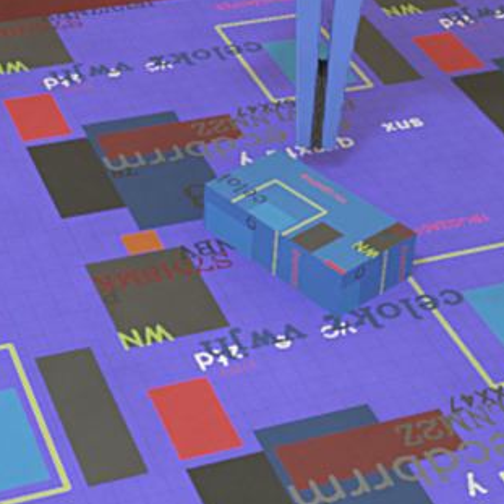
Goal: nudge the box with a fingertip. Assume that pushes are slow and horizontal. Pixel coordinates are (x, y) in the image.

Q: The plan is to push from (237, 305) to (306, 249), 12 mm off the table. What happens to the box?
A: It slides, and turns counterclockwise by about 20° (seen from above).
